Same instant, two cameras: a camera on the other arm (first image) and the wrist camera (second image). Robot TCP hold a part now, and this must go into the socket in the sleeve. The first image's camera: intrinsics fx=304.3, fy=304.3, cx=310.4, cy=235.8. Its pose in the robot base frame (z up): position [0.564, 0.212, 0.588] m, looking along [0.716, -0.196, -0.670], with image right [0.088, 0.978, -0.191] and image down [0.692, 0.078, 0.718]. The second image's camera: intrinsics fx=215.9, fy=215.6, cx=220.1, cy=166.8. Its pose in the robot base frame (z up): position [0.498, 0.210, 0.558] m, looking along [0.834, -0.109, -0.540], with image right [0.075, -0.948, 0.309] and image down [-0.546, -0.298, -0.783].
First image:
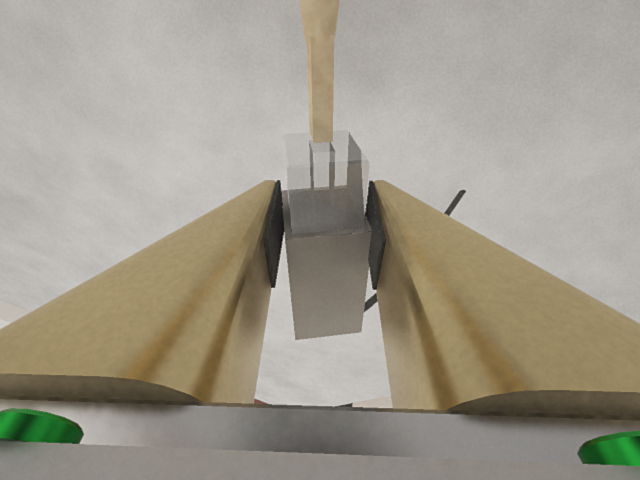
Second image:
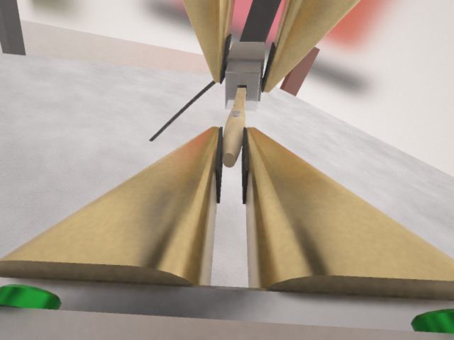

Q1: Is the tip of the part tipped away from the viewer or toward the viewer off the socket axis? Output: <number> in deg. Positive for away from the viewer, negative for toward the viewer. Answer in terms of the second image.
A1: -0.3

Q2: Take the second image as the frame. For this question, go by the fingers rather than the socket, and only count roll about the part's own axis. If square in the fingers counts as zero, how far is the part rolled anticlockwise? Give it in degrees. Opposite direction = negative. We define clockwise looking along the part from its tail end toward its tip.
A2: 0.0
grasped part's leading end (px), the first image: (320, 137)
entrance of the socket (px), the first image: (321, 145)
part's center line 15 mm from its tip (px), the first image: (319, 43)
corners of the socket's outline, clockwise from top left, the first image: (309, 140), (329, 138), (335, 151), (312, 153)
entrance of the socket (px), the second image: (241, 92)
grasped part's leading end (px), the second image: (241, 94)
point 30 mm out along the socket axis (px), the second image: (234, 129)
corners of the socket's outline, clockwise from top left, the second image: (237, 84), (247, 85), (246, 100), (236, 99)
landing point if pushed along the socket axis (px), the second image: (241, 93)
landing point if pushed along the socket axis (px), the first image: (320, 145)

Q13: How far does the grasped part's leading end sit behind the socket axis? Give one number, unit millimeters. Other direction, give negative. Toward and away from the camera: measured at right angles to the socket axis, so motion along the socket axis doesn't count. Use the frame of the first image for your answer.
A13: 0.2
